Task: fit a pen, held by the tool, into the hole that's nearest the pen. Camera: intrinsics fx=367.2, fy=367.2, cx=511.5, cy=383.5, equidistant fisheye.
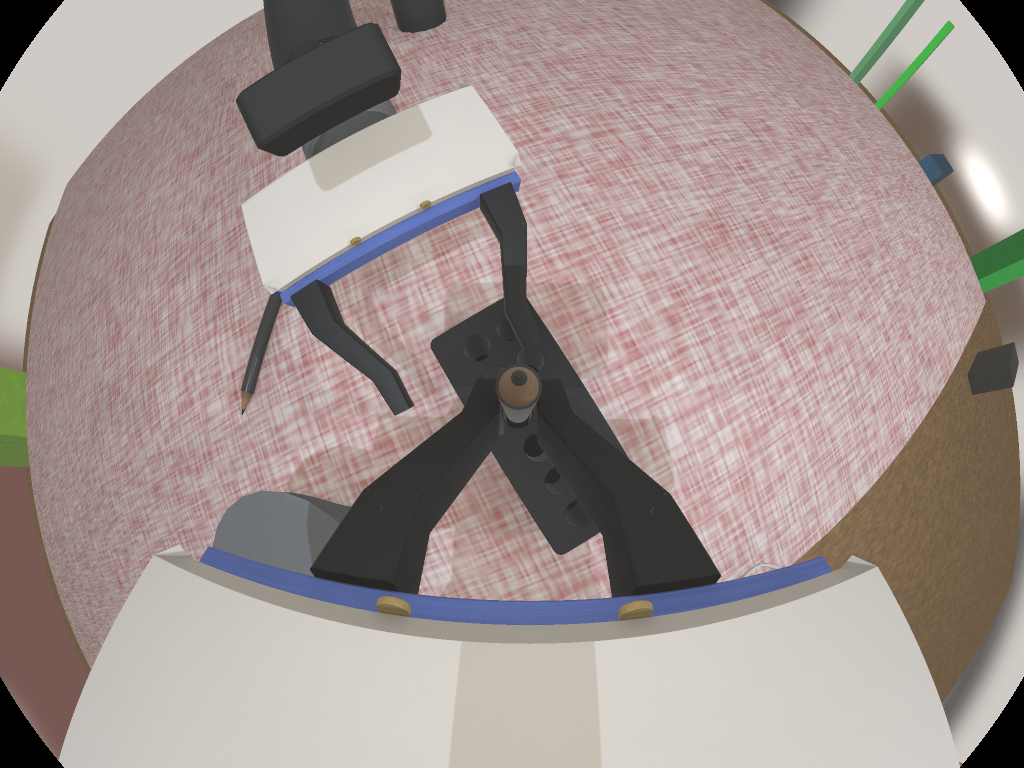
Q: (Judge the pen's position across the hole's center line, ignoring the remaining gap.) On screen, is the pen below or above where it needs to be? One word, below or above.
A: above
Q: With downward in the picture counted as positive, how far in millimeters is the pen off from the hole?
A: -1.0 mm
